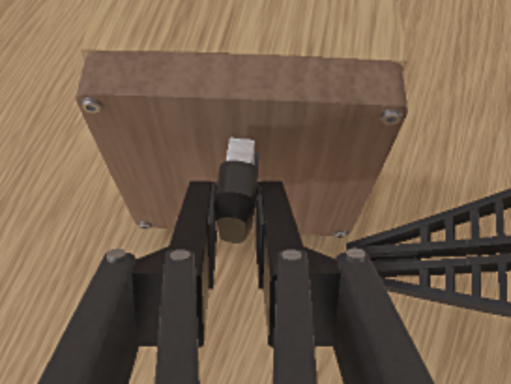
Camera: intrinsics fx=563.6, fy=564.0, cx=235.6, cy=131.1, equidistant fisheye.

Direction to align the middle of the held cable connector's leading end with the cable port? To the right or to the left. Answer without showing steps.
right

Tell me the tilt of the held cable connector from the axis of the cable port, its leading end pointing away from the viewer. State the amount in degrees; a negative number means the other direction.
0

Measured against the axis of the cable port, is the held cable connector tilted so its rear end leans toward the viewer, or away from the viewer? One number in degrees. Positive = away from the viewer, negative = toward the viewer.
0

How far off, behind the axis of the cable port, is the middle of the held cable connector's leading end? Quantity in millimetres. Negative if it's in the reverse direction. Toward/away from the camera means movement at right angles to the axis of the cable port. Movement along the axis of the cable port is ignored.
-24.2

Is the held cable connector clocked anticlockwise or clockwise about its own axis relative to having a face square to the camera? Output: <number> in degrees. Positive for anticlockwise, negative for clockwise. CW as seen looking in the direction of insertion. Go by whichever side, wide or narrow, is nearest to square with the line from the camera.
3

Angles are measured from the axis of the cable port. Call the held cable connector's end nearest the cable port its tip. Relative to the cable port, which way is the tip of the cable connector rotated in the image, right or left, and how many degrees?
Right, 4 degrees

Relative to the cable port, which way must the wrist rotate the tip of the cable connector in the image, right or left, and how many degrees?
Left, 4 degrees

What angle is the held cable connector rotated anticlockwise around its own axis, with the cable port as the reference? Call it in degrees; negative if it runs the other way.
-1
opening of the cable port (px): [247, 171]
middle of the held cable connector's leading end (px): [241, 161]
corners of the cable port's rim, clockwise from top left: [235, 151], [259, 152], [257, 188], [237, 187]
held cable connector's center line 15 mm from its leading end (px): [236, 202]
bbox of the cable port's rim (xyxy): [235, 151, 259, 188]
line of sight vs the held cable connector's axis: 63 deg
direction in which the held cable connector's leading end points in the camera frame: [0.13, -0.86, 0.49]

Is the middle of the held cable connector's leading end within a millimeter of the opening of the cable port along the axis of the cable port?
no
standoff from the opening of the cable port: 7.9 mm
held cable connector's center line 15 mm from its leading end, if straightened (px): [239, 202]
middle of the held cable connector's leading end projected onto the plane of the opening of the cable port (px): [243, 140]
